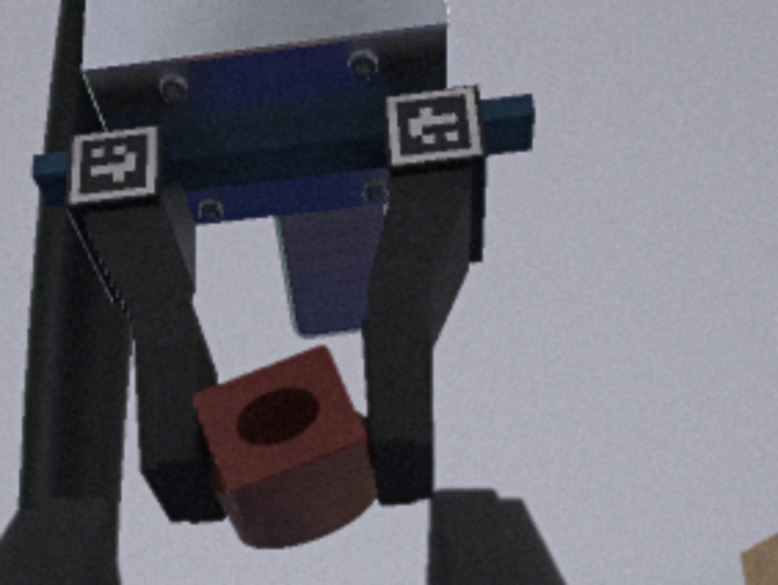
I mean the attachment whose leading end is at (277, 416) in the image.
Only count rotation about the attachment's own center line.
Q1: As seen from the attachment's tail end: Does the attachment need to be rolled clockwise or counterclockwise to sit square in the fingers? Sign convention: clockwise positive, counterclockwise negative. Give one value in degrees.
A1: -17
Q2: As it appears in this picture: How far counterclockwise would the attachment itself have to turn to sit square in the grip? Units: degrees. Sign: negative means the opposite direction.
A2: -17
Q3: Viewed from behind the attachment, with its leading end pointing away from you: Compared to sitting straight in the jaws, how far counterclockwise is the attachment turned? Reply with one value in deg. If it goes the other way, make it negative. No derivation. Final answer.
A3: -17
